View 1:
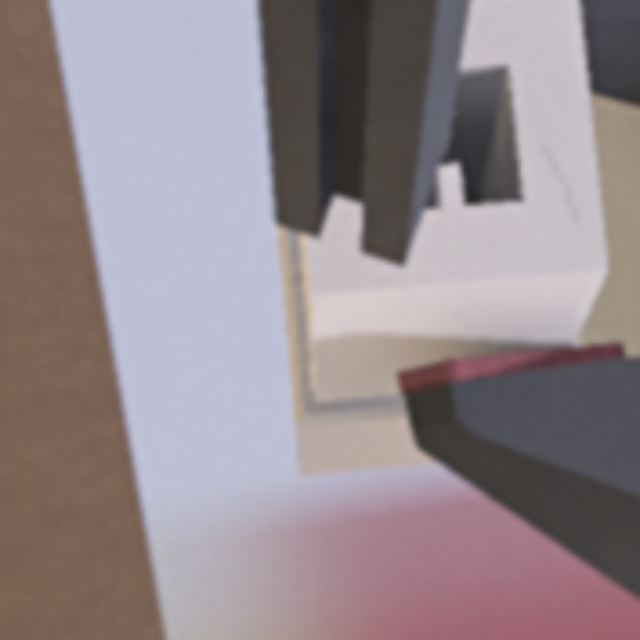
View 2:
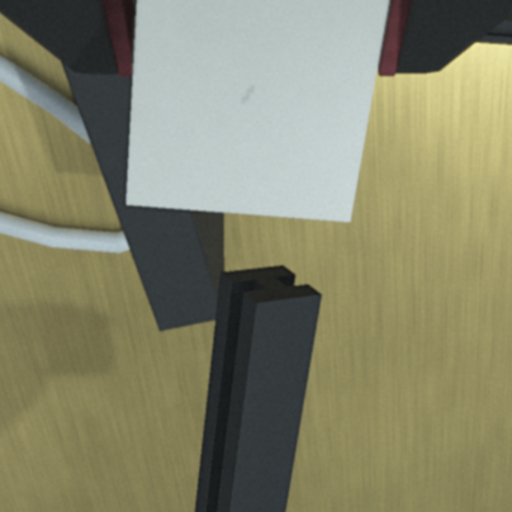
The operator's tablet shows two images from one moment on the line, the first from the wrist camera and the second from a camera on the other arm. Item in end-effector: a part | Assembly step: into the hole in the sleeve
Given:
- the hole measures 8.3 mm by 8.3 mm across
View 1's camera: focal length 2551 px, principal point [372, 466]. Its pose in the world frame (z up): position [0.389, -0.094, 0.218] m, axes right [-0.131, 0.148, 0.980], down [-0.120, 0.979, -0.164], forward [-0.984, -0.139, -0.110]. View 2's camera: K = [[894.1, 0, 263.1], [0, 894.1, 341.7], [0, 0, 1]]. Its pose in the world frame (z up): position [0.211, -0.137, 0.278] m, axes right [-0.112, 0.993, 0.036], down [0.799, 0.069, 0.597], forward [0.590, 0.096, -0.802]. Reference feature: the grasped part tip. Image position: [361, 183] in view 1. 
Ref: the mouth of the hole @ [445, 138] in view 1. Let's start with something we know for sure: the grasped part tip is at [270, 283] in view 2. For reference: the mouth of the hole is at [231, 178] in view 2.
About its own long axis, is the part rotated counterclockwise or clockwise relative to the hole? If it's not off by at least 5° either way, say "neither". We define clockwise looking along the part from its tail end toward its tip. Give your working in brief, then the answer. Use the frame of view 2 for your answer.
Across its tip, its midline runs from [238, 287] to [302, 279]
Matched to the hole, that would run from [233, 280] to [307, 285]
So it's rolled about 24° clockwise
So: clockwise

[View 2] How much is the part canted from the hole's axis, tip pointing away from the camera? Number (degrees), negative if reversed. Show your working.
Tip at [270, 283]
20 mm back along its center line: [247, 452]
If it were straight, that would be at [247, 452]
The difference has a component of 0.0 px away from the camera
At about 5.3 px/mm, that's 0.0 / 5.3 = 0.0 mm
Its tail end leans asin(0.0 / 20) = 0° that way
So: 0

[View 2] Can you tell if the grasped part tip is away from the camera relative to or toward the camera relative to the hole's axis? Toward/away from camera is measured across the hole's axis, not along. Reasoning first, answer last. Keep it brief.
View 2: tip at [270, 283], hole at [231, 178]
View 1: tip at [361, 183], hole at [445, 138]
Let g be the gap along the axis, d the offset away from view 2's camera, and s the offset to the right in view 2
s ≈ 4.7 mm
In view 2 it looks 9.5 mm out along the axis: 0.95 g - 0.3 d + 0.01 s = 9.5
In view 1 it looks -4.1 mm across the axis (right is positive): -0.92 d + 0.38 s = -4.1
Solving: g = 12.0 mm, d = 6.4 mm
So: away

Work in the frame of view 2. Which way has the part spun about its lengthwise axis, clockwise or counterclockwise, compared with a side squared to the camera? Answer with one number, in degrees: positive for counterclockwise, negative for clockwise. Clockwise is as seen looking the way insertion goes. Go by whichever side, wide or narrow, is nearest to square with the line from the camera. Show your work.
Across its tip, its midline runs from [238, 287] to [302, 279]
Square to the camera, that would run from [233, 277] to [308, 288]
So it's rolled about 34° clockwise
So: -34
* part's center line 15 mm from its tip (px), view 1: [365, 98]
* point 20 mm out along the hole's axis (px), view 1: [463, 25]
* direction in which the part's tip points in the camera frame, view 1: [-0.02, 0.16, 0.99]
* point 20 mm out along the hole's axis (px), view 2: [209, 380]
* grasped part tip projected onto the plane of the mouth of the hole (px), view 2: [287, 164]
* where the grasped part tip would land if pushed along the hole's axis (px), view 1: [358, 238]

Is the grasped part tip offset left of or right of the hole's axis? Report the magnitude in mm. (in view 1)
4.4 mm left
